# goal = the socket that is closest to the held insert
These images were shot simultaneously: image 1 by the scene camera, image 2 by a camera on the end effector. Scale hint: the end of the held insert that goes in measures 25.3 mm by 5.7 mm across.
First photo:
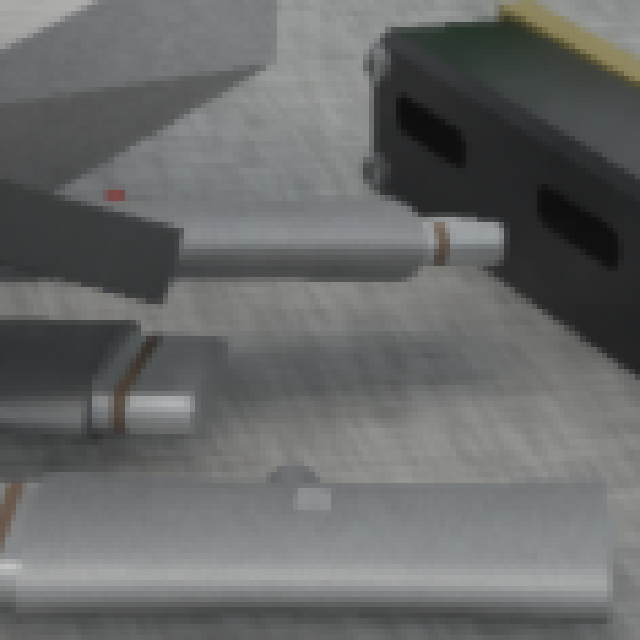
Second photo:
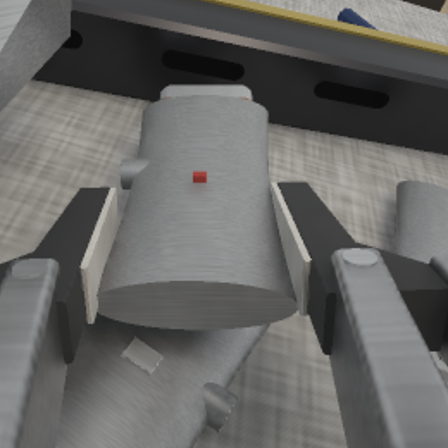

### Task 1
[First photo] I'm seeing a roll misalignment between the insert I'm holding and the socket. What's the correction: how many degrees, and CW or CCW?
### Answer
14° CW
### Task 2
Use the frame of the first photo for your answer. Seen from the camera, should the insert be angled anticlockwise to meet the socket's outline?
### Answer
No
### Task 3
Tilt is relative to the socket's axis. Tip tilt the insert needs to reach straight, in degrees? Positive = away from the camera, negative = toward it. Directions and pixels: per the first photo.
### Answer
+3°
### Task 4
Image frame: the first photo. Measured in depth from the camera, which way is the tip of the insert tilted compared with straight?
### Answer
Toward the camera
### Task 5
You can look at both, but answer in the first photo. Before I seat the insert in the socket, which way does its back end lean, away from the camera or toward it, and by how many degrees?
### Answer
Away from the camera, by 3 degrees.
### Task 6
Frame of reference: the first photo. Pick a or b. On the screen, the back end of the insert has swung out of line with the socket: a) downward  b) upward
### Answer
b
